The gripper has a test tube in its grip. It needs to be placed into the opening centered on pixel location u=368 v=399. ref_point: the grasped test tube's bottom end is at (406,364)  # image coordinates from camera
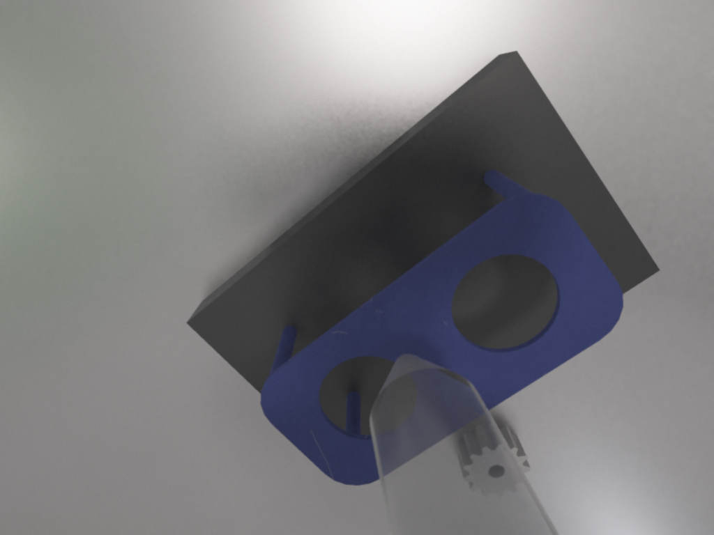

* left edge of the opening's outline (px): (319,403)
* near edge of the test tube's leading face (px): (405,354)
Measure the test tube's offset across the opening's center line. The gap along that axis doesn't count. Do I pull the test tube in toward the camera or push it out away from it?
Push it out away from the camera, 13.7 mm.
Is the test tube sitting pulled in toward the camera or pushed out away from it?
Pulled in toward the camera, 13.7 mm.
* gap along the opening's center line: 6.4 mm
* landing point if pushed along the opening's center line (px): (404,351)
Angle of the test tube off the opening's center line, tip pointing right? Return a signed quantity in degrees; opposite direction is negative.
-6
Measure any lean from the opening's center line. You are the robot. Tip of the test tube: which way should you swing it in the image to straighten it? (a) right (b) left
a
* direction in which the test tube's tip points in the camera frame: [-0.09, -0.35, 0.93]
